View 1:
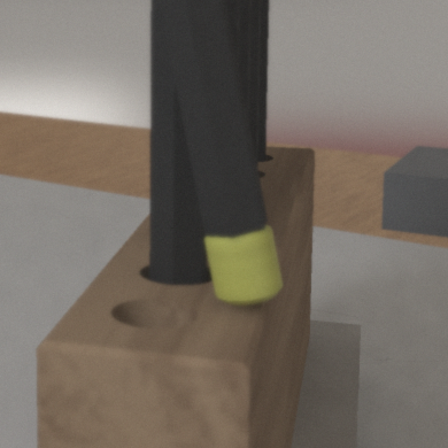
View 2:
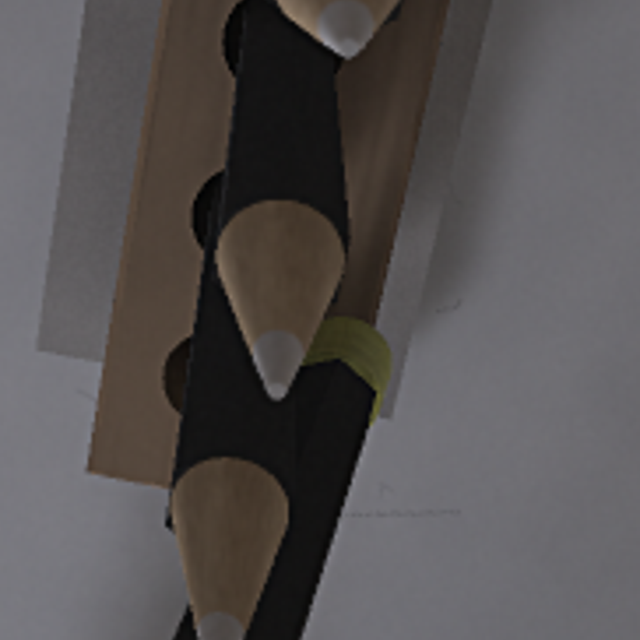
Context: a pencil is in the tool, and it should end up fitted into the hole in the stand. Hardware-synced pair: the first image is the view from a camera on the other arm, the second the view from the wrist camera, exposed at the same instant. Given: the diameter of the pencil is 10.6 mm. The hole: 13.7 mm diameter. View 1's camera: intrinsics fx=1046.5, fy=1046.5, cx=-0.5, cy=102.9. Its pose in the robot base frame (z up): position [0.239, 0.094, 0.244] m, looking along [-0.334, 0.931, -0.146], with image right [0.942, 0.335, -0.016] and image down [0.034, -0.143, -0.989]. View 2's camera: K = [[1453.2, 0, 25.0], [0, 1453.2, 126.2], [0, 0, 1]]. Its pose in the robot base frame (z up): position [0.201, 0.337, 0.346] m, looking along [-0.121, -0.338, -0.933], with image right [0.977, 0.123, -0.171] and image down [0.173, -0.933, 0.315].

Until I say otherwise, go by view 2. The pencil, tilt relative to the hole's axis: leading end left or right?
right
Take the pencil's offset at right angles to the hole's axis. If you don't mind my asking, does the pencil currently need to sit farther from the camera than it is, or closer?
farther
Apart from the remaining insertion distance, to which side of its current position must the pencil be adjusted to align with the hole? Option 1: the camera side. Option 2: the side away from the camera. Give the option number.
2
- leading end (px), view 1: (249,295)
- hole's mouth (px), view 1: (154,313)
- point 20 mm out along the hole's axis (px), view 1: (154,190)
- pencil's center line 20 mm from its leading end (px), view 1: (226,175)
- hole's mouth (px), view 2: (218,381)
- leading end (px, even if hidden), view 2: (347,354)
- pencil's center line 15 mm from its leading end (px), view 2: (324,416)
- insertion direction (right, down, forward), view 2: [0.17, -0.32, 0.93]
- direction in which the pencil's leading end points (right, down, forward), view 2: [0.36, -0.31, 0.88]
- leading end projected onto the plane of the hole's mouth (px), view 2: (347,347)
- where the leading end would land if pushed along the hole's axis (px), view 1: (249,306)
